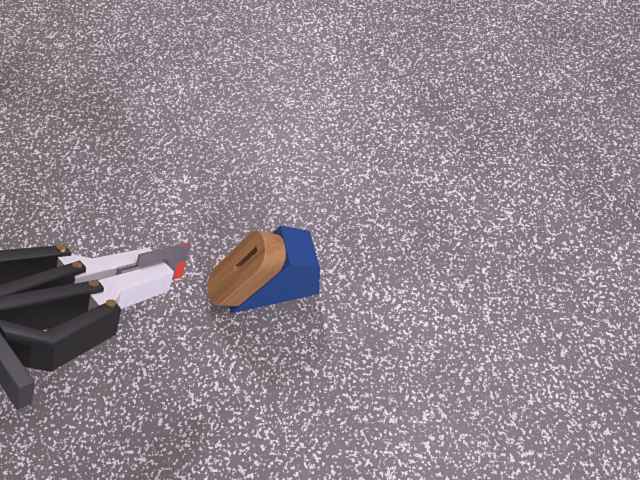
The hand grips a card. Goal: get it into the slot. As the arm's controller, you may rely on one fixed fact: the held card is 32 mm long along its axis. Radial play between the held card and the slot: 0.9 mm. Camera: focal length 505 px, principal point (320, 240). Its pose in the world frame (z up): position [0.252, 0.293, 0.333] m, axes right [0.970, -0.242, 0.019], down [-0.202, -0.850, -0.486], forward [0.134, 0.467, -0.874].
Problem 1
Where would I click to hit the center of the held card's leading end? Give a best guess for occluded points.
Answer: (185, 259)
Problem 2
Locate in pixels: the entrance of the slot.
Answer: (245, 258)
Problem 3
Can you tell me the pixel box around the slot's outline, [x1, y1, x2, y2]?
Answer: [234, 245, 256, 270]
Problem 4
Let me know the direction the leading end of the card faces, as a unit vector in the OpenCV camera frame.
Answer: [0.61, -0.20, 0.77]
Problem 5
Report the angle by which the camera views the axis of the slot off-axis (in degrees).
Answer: 58 degrees
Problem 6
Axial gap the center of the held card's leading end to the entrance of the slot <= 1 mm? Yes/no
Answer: No
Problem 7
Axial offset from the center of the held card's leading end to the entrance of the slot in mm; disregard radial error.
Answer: 41.6 mm
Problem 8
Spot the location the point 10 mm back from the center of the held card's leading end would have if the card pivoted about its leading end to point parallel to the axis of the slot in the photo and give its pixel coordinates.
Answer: (168, 257)
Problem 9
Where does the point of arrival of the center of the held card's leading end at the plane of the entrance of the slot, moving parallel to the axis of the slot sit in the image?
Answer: (247, 267)
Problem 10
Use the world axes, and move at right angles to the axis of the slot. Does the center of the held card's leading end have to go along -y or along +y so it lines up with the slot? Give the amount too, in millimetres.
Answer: +y, 6.5 mm
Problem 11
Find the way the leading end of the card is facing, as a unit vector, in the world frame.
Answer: [0.74, 0.38, -0.56]
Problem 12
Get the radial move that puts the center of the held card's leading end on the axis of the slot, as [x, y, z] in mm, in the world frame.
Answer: [-0.1, 6.5, -0.1]
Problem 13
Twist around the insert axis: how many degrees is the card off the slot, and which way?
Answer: 24°, counterclockwise
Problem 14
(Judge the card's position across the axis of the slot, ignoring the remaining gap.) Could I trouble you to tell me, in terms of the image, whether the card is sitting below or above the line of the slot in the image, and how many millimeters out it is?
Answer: Below, 5.4 mm
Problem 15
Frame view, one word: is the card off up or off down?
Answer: down
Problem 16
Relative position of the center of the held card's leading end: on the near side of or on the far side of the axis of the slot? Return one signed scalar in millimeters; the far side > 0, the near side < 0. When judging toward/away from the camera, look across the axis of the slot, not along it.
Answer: -3.6
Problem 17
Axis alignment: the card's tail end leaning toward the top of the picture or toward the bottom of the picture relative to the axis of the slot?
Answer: Down
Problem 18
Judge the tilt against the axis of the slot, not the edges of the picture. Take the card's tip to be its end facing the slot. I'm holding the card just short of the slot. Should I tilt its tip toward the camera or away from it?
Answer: Toward the camera.
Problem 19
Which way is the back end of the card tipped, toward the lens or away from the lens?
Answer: Toward the lens
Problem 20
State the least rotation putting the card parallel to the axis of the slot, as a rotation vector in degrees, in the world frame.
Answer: [-14, 1, -17]
